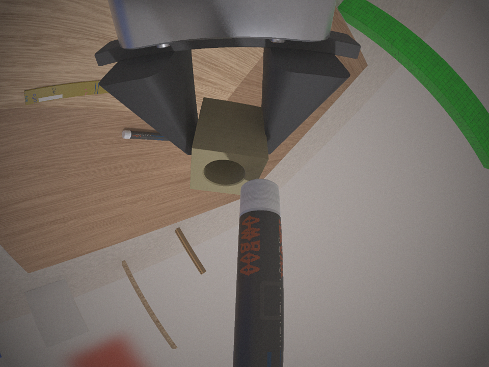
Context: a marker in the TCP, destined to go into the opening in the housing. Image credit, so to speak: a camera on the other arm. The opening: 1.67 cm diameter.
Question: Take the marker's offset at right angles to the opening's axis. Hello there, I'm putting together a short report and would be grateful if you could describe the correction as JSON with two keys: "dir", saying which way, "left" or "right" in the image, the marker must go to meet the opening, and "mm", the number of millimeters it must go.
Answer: {"dir": "left", "mm": 14.0}
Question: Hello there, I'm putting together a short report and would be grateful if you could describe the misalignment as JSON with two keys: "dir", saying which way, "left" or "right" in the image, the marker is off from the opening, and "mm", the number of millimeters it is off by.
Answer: {"dir": "right", "mm": 14.0}
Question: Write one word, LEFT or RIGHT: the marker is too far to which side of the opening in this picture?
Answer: RIGHT
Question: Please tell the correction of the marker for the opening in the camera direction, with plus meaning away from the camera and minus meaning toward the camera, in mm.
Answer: -1.4 mm
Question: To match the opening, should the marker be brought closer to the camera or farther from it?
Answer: Closer
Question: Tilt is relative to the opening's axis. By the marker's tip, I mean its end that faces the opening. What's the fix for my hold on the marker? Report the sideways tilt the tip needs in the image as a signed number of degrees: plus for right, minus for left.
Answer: -2°
